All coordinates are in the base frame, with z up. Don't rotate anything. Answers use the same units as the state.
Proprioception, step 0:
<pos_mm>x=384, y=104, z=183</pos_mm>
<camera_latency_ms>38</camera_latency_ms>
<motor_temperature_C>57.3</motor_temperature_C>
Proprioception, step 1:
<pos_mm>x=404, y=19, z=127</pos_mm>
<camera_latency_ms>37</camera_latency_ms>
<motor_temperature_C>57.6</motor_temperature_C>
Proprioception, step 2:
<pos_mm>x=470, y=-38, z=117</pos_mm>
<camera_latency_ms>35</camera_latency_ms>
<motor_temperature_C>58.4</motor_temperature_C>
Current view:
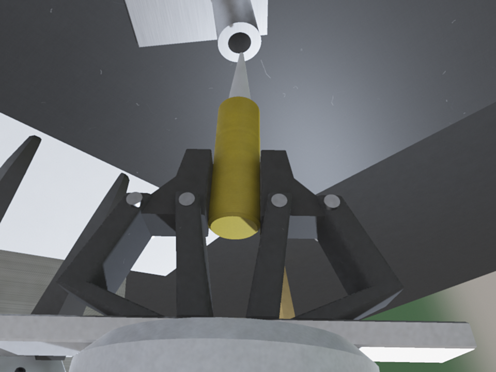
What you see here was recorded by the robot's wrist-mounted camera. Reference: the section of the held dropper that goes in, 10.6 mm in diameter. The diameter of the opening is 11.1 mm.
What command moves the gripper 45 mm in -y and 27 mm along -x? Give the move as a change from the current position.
x=-27, y=-45, z=0
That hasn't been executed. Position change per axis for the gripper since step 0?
x=86, y=-142, z=-66
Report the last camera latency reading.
35 ms
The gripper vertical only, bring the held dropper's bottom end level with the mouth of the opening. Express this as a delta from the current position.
x=0, y=0, z=-7
